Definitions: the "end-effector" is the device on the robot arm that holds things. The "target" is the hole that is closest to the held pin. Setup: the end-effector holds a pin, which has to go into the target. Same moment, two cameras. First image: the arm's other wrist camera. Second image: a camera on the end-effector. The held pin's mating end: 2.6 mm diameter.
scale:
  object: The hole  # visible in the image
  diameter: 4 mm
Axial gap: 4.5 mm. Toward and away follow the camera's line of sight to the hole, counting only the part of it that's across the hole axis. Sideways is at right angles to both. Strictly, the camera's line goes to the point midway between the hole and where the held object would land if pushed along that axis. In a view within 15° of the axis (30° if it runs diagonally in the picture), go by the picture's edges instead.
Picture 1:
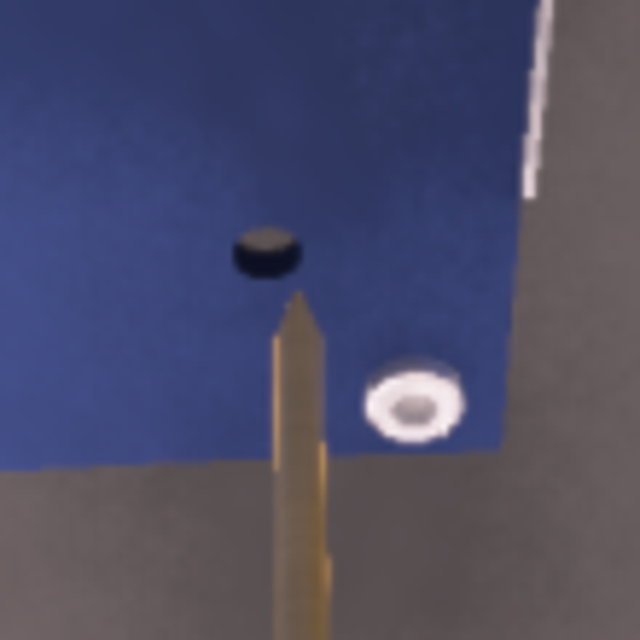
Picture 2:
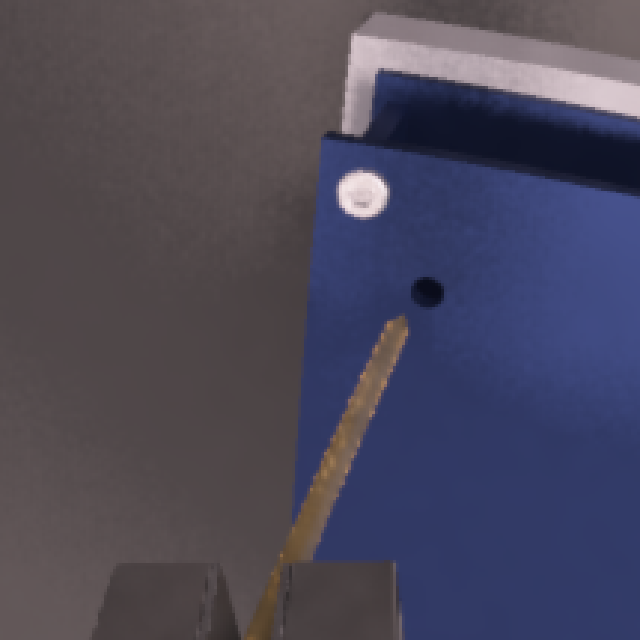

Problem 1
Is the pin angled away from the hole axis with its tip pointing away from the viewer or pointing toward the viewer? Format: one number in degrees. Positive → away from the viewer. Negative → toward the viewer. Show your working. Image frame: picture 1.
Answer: If it were straight, the pin would be seen about 43° from end-on
It's seen about 43° from end-on
Its rear end leans 43 - 43 = 0°
Answer: 0

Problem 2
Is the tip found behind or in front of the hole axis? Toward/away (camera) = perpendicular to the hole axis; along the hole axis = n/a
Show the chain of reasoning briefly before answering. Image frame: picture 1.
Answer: Picture 1: tip at [298, 292], hole at [267, 254]
Picture 2: tip at [403, 315], hole at [427, 292]
Let g be the gap along the axis, d the offset away from picture 1's camera, and s the offset to the right in picture 1
s ≈ 1.7 mm
In picture 1 it looks 2.1 mm out along the axis: 0.67 g + 0.75 d - 0.01 s = 2.1
In picture 2 it looks 3.5 mm out along the axis: 0.47 g - 0.86 d + 0.21 s = 3.5
Solving: g = 4.5 mm, d = -1.2 mm
Answer: in front
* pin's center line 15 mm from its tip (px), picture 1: [300, 492]
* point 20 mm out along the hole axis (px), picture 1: [266, 515]
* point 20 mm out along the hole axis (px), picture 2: [390, 376]
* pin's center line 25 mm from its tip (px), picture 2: [351, 430]
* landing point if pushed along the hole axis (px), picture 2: [411, 298]
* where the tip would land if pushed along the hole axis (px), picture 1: [297, 238]

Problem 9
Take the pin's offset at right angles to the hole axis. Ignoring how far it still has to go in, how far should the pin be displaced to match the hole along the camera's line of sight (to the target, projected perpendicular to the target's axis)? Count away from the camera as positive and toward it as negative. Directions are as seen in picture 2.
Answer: -1.5 mm

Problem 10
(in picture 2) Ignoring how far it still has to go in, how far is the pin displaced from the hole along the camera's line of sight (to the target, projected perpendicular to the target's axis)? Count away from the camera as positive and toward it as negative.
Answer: +1.5 mm
